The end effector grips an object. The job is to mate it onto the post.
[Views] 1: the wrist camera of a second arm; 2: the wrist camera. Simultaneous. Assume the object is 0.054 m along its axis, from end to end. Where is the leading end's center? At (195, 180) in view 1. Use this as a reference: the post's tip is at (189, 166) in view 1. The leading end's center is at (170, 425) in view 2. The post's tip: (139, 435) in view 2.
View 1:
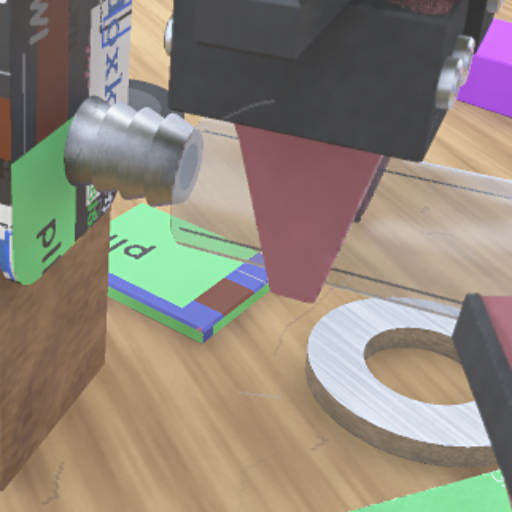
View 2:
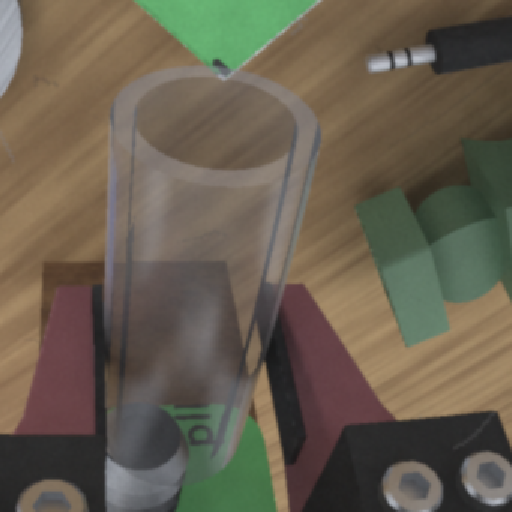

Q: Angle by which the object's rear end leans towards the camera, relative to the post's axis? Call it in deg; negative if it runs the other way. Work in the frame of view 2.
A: 1

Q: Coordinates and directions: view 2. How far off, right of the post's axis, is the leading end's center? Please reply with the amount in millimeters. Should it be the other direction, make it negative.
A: 4.3

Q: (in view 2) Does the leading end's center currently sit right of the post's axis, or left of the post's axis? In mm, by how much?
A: Right, 4.3 mm
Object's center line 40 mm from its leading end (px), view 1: (454, 243)
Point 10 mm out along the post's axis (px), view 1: (247, 180)
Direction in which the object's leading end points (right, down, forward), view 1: [-0.89, -0.22, 0.41]
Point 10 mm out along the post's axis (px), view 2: (144, 398)
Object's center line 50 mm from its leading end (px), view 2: (211, 154)
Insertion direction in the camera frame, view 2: [0.00, 0.78, 0.63]
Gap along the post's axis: 2.8 mm
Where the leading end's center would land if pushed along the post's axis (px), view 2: (168, 435)
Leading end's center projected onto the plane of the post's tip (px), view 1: (179, 176)
